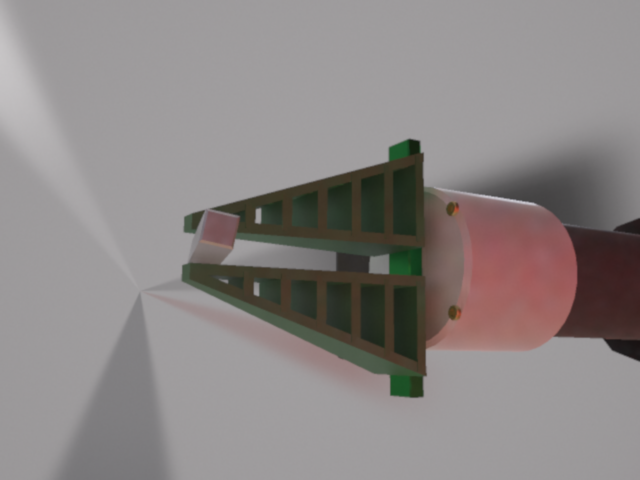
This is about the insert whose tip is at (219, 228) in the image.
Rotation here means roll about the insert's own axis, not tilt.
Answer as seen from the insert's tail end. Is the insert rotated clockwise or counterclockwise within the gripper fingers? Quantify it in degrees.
Counterclockwise, 10°
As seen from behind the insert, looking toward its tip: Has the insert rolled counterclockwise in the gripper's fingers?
Yes
